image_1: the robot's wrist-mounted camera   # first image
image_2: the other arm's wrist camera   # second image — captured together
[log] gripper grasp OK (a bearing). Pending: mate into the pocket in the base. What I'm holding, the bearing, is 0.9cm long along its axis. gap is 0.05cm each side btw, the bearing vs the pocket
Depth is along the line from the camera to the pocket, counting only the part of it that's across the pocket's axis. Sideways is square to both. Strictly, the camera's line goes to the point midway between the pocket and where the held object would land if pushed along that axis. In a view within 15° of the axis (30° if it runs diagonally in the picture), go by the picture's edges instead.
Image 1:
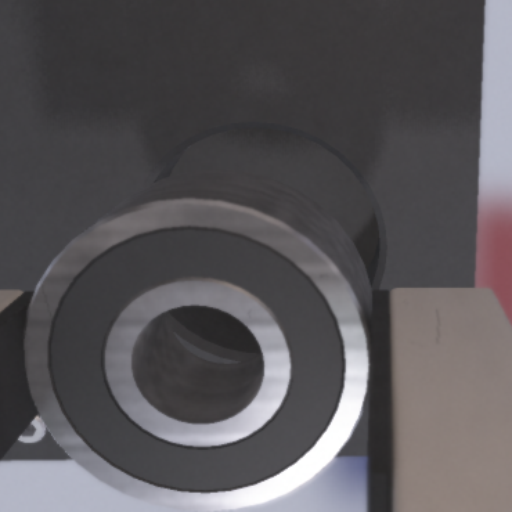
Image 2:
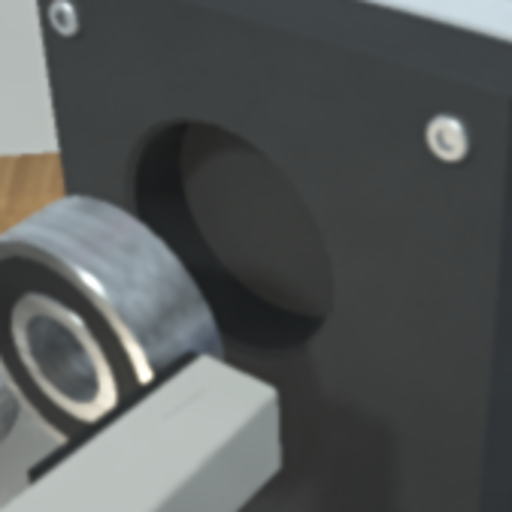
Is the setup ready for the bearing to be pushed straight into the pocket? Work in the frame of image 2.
Yes. It's lined up and straight, so slide it straight in.
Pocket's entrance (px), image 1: (258, 247)
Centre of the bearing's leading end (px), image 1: (224, 312)
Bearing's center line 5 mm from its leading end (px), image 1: (211, 340)
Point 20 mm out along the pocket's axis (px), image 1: (215, 334)
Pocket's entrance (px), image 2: (223, 243)
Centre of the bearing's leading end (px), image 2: (123, 315)
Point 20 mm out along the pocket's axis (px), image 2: (96, 332)
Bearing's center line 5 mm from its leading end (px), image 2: (89, 340)
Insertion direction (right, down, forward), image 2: [0.65, -0.51, 0.56]
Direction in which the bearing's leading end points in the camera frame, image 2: [0.65, -0.51, 0.56]
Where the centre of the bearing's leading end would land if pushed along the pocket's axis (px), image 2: (224, 244)
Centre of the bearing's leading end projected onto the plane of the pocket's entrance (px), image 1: (257, 247)
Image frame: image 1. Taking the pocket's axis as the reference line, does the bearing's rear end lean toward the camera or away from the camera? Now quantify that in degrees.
0°
